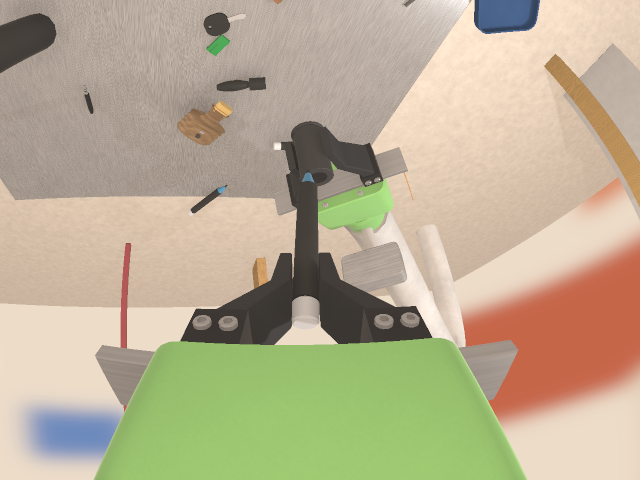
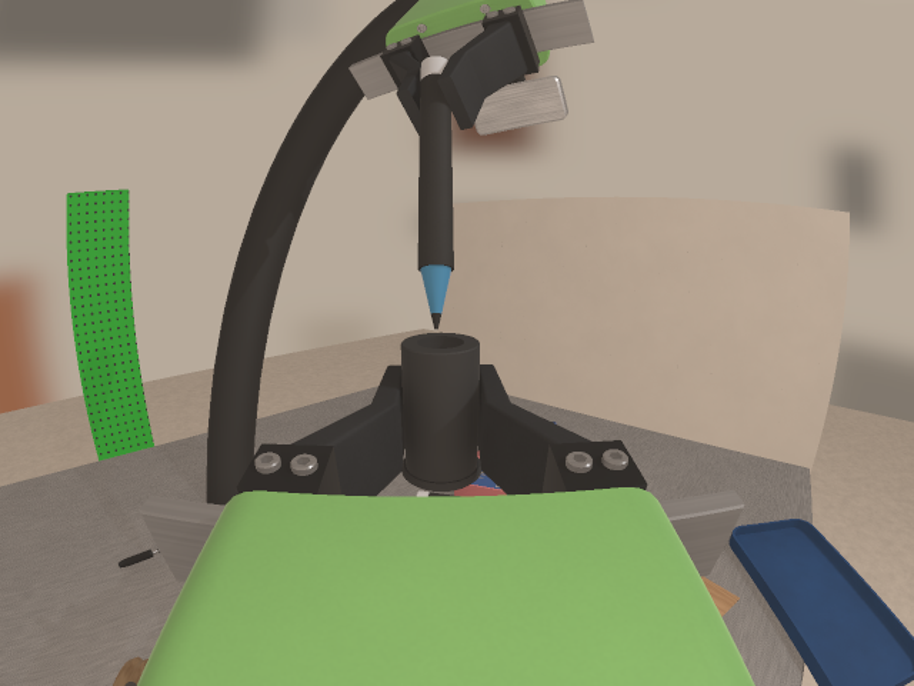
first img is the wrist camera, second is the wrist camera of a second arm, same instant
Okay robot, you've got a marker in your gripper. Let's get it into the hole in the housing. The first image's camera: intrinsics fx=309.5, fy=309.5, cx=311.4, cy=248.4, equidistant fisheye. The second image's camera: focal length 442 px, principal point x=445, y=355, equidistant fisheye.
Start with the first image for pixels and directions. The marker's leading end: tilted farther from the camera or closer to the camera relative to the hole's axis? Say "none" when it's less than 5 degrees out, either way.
farther

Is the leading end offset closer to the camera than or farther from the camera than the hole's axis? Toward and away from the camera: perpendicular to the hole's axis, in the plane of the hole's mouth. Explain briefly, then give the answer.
The first image: leading end at x=308, y=170, hole at x=317, y=178
The second image: leading end at x=436, y=329, hole at x=440, y=342
Let g be the gap along the axis, d the offset away from the first image's camera, and s the offset to the right in the first image
s ≈ -5.2 mm
In the first image it looks -6.3 mm out along the axis: 0.84 g + 0.54 d + 0.01 s = -6.3
In the second image it looks 4.1 mm out along the axis: 0.96 g - 0.25 d - 0.08 s = 4.1
Solving: g = 0.6 mm, d = -12.5 mm
Final answer: closer

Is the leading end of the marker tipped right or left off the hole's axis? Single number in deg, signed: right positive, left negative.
7

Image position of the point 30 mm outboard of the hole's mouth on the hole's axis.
x=325, y=215

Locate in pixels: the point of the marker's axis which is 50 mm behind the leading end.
x=307, y=222

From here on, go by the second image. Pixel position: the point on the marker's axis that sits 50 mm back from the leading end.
x=435, y=189

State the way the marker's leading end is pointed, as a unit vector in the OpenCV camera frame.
[0.01, 0.99, -0.11]

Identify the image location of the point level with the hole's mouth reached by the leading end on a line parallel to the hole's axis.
x=436, y=330

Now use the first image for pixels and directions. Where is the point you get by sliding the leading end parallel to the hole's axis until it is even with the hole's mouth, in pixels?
x=308, y=169
